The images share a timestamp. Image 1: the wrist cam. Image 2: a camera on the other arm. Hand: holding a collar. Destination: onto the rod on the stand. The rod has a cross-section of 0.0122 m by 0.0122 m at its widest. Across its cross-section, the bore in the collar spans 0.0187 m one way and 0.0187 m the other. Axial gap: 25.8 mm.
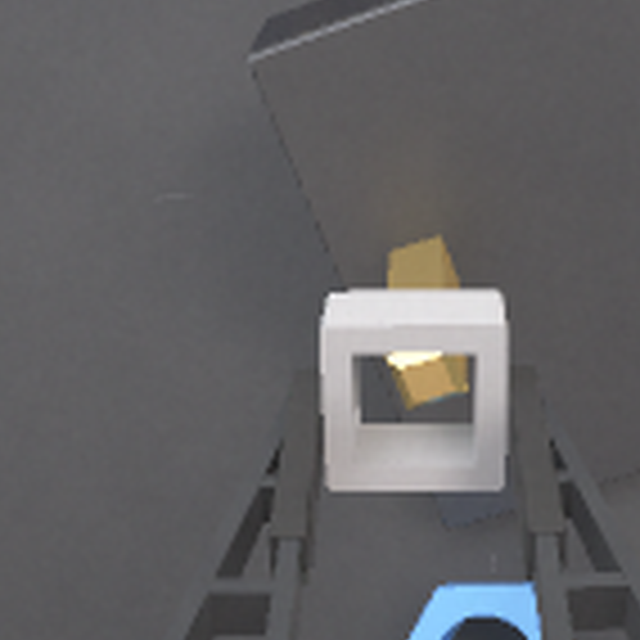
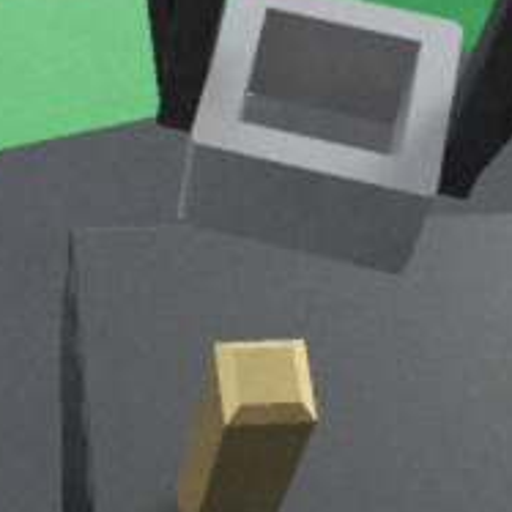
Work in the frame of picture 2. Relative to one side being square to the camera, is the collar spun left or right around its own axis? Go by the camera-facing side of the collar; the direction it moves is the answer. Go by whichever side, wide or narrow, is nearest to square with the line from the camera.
Right
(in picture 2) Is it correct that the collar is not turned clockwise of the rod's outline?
No
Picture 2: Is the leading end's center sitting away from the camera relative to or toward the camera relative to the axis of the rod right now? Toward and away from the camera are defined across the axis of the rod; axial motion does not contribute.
Away
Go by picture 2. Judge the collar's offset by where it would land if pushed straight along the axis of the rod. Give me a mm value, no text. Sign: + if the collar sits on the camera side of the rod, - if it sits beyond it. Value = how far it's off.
-15.8
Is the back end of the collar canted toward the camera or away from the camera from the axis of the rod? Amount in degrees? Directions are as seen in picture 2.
4.9 deg away
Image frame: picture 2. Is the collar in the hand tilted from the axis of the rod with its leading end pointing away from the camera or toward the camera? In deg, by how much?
4.9 deg toward
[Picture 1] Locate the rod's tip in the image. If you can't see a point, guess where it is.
(427, 379)
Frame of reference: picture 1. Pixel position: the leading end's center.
(415, 371)
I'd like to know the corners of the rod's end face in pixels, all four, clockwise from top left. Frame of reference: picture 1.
(399, 368), (440, 355), (455, 391), (414, 404)
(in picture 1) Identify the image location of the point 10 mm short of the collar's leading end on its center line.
(415, 397)
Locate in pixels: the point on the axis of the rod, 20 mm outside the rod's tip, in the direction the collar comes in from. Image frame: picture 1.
(428, 436)
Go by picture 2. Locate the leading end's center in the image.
(308, 163)
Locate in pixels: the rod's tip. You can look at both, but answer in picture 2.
(267, 375)
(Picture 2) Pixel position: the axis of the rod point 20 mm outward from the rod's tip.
(292, 300)
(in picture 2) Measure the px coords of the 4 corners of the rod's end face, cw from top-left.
(232, 349), (293, 346), (302, 401), (240, 404)
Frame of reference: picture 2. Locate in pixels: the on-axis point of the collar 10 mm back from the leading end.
(323, 109)
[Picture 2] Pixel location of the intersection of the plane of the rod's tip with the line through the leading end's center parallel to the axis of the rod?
(275, 271)
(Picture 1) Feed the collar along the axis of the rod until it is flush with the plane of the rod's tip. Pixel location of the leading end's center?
(415, 302)
